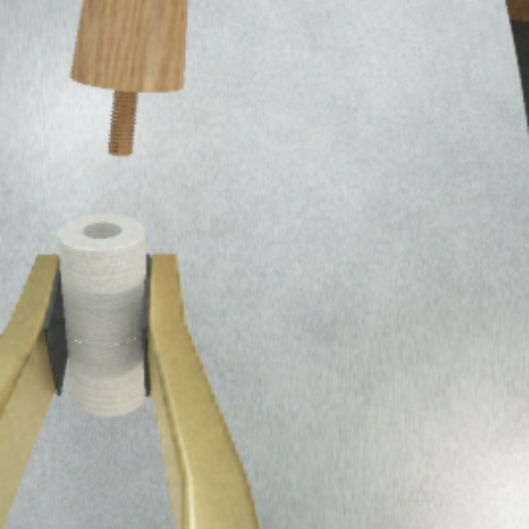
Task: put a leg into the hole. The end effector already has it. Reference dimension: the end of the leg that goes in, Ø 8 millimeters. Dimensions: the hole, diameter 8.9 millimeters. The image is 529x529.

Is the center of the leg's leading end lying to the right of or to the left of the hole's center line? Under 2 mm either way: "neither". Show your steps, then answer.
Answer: Tip at (119, 153), hole at (101, 230)
Gap along the axis ≈ 0.5 mm
Pushed straight in, it lands at (119, 154)
Its miss has a component of 19.2 px to the right
Scale that way ≈ 3.81 px/mm
Offset = 19.2 / 3.81 = 5.0 mm
So: Right

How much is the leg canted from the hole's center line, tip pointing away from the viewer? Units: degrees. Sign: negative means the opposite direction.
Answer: +1

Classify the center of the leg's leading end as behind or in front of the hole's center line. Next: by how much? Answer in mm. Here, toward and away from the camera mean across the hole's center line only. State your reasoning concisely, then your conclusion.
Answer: Tip at (119, 153), hole at (101, 230)
Gap along the axis ≈ 0.5 mm
Pushed straight in, it lands at (119, 154)
Its miss has a component of 72.9 px away from the viewer
Scale that way ≈ 1.27 px/mm
Offset = 72.9 / 1.27 = 57.4 mm
So: 57.4 mm behind

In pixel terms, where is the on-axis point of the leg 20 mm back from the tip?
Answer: (126, 89)

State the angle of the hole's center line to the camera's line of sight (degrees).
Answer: 66
